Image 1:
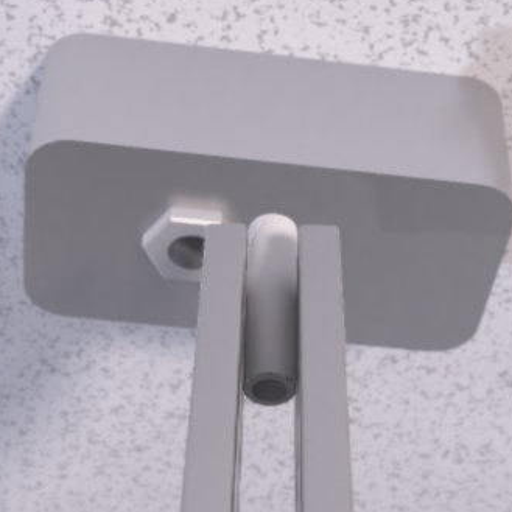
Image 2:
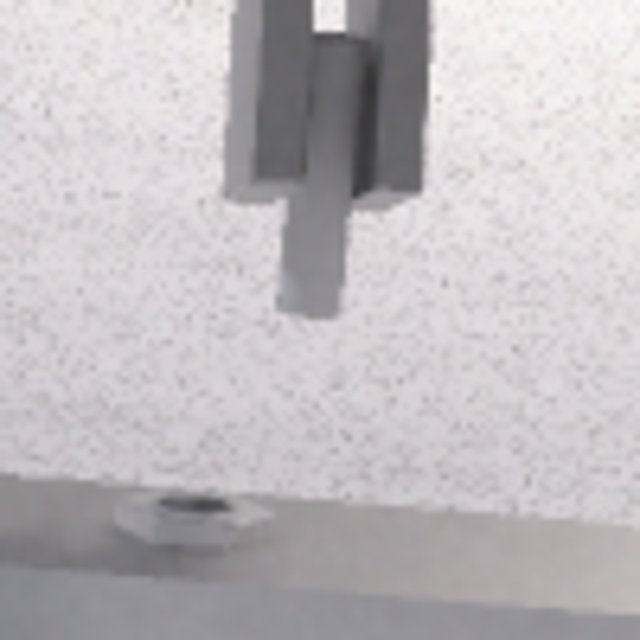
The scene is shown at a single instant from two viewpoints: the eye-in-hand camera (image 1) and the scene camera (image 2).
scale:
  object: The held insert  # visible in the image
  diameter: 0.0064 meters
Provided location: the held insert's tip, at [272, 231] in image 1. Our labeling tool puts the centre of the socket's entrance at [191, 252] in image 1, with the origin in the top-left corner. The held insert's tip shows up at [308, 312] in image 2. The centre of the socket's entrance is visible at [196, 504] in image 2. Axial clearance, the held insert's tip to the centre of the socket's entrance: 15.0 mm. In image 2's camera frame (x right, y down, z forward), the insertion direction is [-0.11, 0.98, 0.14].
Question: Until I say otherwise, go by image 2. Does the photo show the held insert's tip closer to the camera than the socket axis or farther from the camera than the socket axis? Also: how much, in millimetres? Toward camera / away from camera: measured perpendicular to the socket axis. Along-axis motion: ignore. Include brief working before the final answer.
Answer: Image 2: leading end at [308, 312], socket at [196, 504]
Image 1: leading end at [272, 231], socket at [191, 252]
Let g be the gap along the axis, d the offset away from image 2's camera, and s the offset to the right in image 2
s ≈ 8.8 mm
In image 2 it looks 19.3 mm out along the axis: 0.97 g + 0.22 d = 19.3
In image 1 it looks -3.5 mm out along the axis: 0.71 g - 0.7 d + 0.05 s = -3.5
Solving: g = 15.1 mm, d = 21.0 mm
=> 21.0 mm farther
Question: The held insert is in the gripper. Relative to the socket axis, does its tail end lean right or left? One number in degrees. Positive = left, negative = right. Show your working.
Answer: Leading end at [308, 312]
20 mm back along its center line: [327, 108]
If it were straight, that would be at [327, 108]
The difference has a component of 0.0 px left
At about 10.45 px/mm, that's 0.0 / 10.45 = 0.0 mm
Its tail end leans asin(0.0 / 20) = 0° that way
=> 0
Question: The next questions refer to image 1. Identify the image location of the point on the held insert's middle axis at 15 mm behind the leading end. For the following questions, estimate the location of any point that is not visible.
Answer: [270, 316]
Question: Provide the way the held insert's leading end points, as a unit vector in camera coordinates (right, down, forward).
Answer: [0.01, -0.75, 0.66]
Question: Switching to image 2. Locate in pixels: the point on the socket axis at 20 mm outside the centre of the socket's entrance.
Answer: [215, 292]
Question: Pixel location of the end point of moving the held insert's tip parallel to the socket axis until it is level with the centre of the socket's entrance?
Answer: [293, 464]
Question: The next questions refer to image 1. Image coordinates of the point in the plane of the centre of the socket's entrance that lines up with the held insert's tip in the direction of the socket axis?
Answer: [274, 154]
